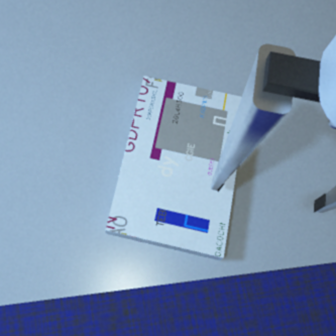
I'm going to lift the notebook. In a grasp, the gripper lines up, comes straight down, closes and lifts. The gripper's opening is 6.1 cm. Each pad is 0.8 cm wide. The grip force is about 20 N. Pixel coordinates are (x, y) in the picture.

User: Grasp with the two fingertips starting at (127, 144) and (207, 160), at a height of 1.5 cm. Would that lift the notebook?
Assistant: No
